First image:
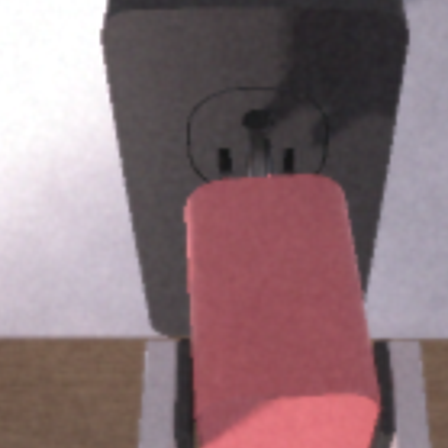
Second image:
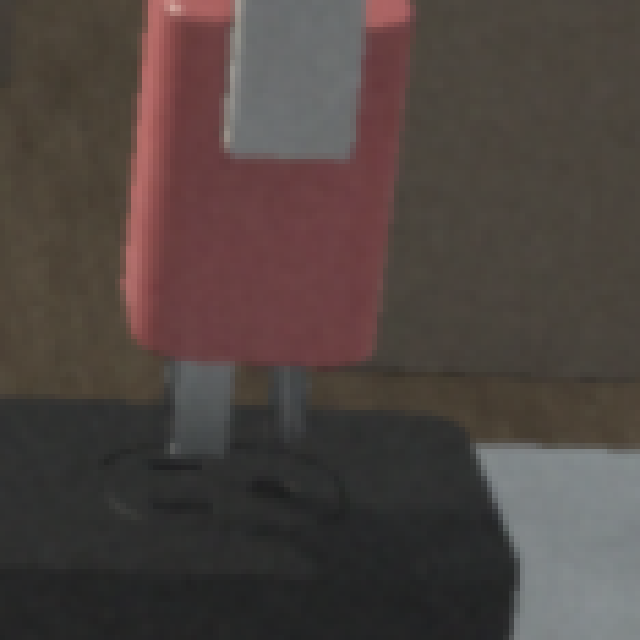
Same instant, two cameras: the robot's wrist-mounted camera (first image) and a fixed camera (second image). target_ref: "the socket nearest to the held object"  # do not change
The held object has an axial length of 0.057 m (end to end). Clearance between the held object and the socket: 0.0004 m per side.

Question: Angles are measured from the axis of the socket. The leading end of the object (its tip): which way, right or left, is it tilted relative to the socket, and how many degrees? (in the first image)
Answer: Left, 5°
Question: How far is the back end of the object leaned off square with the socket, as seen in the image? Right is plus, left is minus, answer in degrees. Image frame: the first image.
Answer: 5°
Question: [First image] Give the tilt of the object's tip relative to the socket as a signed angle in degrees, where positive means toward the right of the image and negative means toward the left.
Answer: -5°
